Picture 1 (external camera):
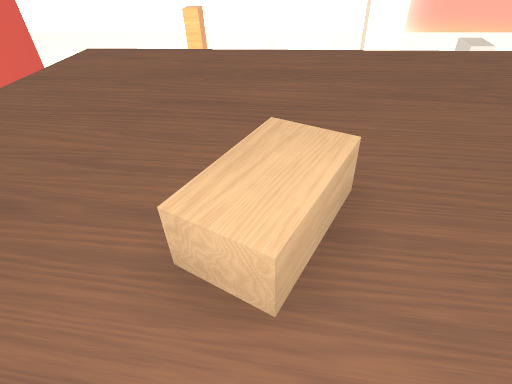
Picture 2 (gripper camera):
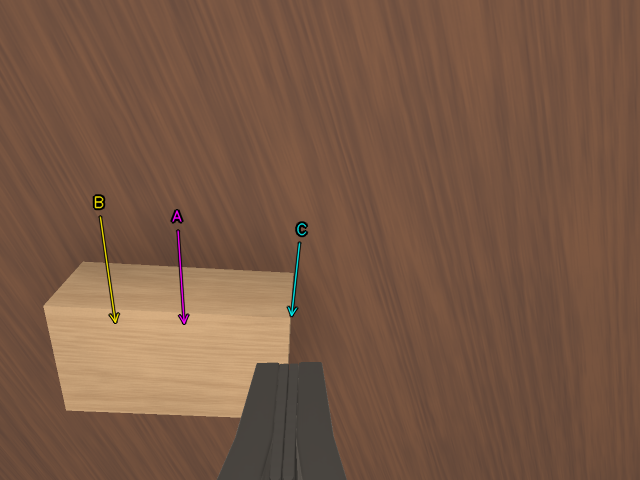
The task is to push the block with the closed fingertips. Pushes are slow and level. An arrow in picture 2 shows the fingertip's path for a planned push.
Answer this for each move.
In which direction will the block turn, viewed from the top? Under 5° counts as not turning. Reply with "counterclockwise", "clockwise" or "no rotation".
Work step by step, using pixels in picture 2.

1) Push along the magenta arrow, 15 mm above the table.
Center of mass: (182, 339)
Path: (178, 230) to (184, 323)
The line of the push goes through the center of mass.
That leaves almost no lever to turn it.
Answer: no rotation
